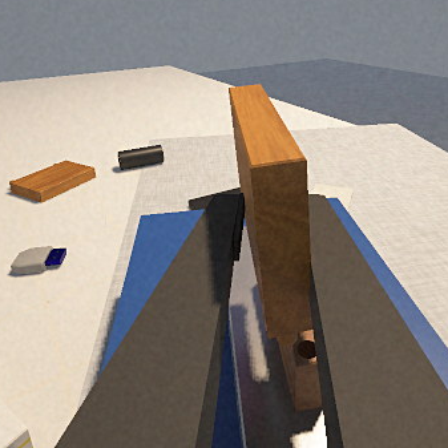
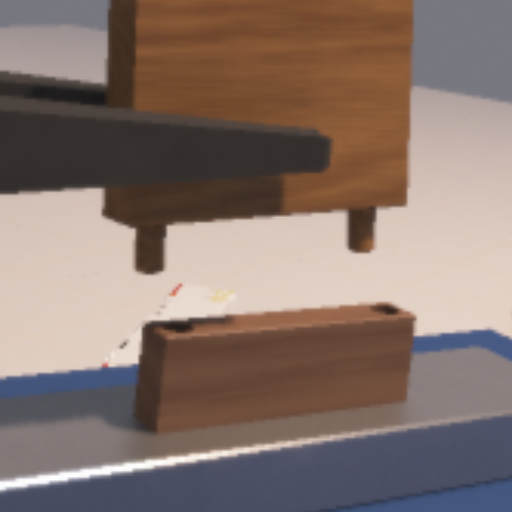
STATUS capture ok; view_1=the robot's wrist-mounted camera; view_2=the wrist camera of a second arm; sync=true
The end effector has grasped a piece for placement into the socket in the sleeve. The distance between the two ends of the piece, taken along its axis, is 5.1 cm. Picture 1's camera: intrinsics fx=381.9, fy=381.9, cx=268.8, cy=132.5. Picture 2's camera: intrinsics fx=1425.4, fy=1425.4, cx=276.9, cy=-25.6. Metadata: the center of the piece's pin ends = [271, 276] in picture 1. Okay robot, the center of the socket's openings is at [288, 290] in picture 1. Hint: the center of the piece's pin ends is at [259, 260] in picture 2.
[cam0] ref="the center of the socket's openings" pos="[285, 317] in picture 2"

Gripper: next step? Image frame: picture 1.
Tilt the piece's back end 4° right and 3° away from the camera, pivoting on its leading end. Move the piece 5.2 mm right and 4.0 mm away from the camera. Then guide it straight in.

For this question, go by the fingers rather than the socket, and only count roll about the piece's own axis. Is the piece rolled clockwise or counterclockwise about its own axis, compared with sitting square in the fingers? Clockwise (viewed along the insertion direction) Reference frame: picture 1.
Counterclockwise

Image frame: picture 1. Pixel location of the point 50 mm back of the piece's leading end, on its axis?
[257, 118]

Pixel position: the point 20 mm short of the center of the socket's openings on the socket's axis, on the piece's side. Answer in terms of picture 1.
[289, 235]

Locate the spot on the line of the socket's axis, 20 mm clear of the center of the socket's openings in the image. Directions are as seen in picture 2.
[298, 205]

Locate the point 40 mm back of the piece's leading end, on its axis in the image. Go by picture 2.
[266, 34]

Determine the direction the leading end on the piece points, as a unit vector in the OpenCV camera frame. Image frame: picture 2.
[-0.03, 1.00, 0.00]

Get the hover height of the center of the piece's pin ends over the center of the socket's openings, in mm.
8.6 mm

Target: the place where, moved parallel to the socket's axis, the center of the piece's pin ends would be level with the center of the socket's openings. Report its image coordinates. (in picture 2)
[254, 308]

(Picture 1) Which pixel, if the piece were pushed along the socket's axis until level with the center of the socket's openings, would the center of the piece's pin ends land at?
[271, 299]
